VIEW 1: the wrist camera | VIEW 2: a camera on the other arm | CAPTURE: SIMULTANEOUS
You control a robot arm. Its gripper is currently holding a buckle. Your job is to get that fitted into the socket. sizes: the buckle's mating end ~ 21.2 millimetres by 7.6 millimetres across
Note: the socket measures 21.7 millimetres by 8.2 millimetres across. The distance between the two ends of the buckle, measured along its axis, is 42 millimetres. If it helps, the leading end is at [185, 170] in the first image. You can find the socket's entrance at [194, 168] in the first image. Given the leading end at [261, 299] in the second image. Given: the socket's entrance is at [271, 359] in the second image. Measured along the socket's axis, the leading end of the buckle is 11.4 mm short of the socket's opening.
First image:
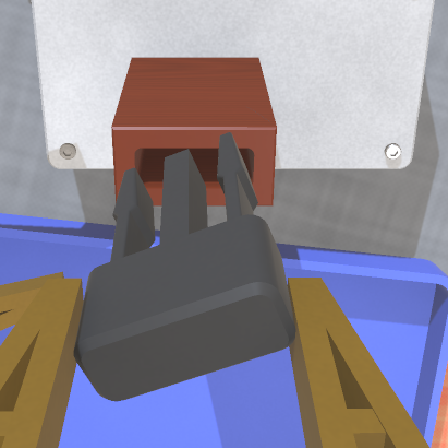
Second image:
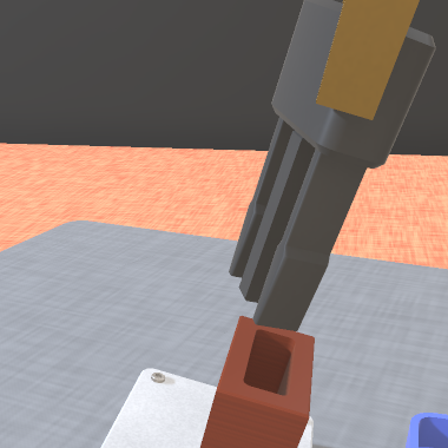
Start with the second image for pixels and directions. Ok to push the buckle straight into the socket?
Not yet. Swing the buckle's tail end 3° left, pivoting on its leading end. Roll it 22° clockwise, as seen from its tail end. Shift the buckle 4.9 mm right and 1.6 mm away from the camera. Then push it straight in.
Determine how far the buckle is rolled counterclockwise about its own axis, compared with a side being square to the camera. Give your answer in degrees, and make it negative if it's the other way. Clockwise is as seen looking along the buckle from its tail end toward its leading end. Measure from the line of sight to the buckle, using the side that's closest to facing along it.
25
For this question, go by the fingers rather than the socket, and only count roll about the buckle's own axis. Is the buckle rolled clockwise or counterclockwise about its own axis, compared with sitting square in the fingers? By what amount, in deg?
22° counterclockwise
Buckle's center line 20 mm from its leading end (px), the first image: [185, 239]
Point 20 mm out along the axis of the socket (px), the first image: [193, 222]
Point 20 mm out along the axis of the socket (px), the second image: [305, 257]
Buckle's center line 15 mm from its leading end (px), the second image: [292, 214]
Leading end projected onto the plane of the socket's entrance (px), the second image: [244, 355]
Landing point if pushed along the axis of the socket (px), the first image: [186, 143]
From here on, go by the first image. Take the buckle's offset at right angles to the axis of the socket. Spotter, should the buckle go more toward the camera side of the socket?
No
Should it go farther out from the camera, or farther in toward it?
Farther out from the camera, 5.0 mm.
